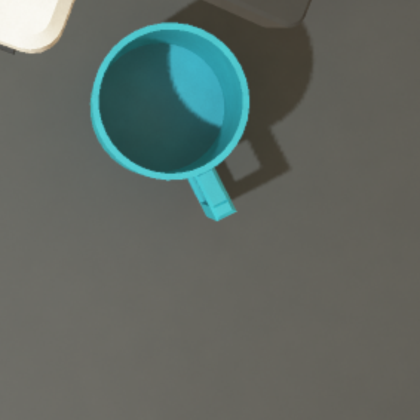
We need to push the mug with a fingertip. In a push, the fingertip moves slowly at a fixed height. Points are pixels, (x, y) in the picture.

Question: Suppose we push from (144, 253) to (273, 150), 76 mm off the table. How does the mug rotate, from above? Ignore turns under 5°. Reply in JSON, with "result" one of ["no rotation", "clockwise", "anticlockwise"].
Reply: {"result": "anticlockwise"}
